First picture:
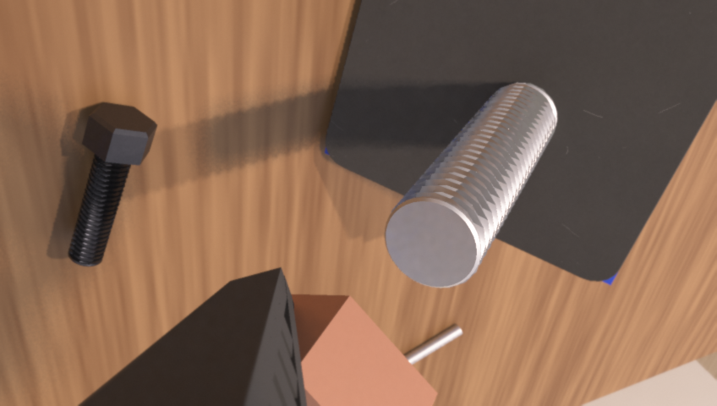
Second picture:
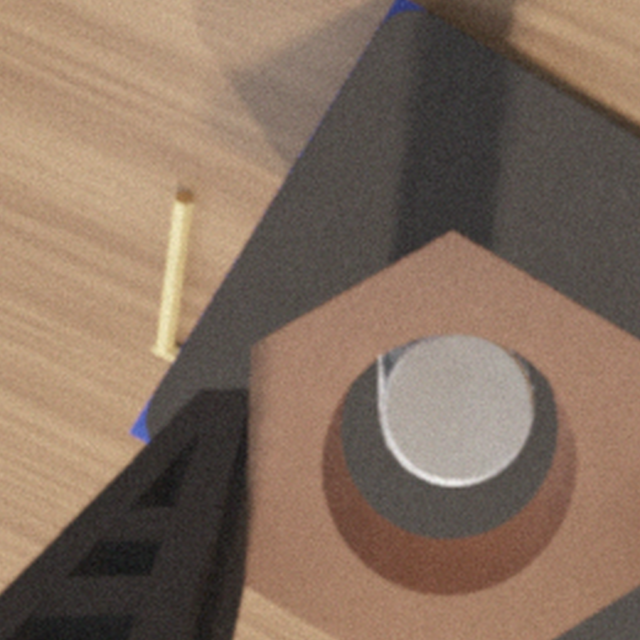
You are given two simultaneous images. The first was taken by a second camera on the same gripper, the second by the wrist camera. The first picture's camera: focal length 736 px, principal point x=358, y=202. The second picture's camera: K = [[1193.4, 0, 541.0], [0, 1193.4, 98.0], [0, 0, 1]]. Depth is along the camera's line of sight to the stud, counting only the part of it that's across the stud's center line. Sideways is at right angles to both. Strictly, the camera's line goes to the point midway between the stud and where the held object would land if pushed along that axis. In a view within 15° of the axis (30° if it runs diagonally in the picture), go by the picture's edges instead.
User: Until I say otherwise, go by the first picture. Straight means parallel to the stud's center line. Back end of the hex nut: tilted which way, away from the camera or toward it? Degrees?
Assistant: Away from the camera, 3°
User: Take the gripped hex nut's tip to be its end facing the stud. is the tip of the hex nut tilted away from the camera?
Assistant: no
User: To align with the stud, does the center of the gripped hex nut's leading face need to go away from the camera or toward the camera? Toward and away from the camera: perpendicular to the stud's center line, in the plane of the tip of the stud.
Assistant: toward
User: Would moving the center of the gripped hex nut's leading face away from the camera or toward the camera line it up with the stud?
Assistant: toward
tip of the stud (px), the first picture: x=430, y=245
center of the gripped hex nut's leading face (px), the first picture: x=324, y=381
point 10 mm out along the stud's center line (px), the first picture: x=407, y=277
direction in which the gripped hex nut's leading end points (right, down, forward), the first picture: [0.40, -0.46, 0.79]
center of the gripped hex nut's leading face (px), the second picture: x=450, y=427
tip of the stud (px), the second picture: x=458, y=407
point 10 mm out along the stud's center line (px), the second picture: x=465, y=425
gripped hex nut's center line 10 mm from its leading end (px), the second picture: x=450, y=452
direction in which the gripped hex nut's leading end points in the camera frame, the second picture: [-0.08, 0.10, 0.99]
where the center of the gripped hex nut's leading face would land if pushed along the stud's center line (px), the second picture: x=432, y=371
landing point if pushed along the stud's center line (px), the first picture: x=411, y=261
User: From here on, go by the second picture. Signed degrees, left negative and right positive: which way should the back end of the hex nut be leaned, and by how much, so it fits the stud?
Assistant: +3°
